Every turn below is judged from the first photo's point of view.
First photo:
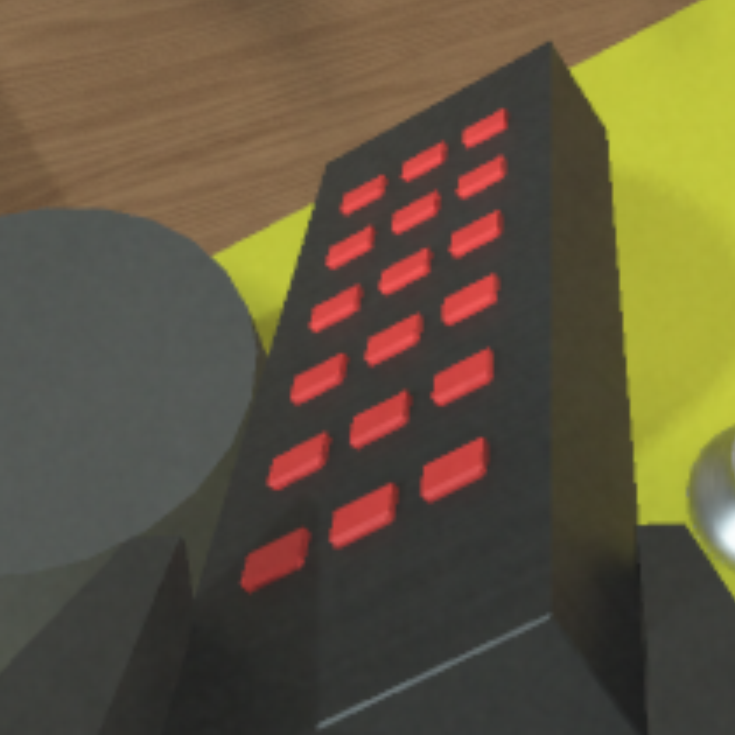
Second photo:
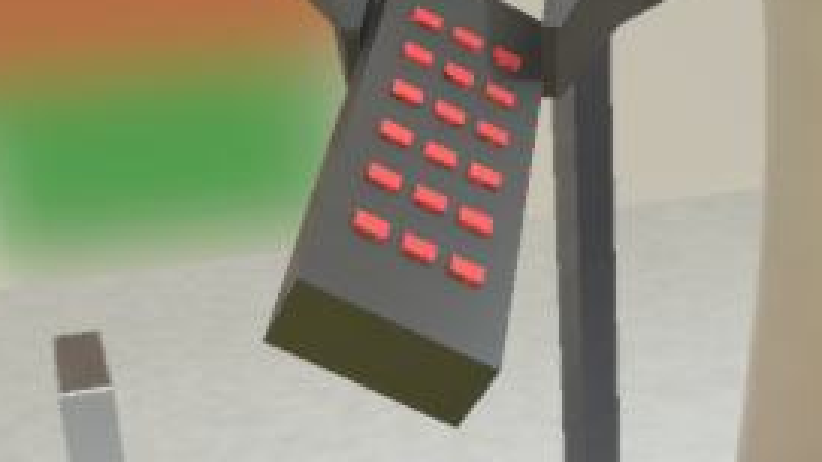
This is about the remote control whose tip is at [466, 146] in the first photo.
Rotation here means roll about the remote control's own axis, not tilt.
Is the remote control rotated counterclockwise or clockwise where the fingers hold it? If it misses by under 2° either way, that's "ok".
counterclockwise
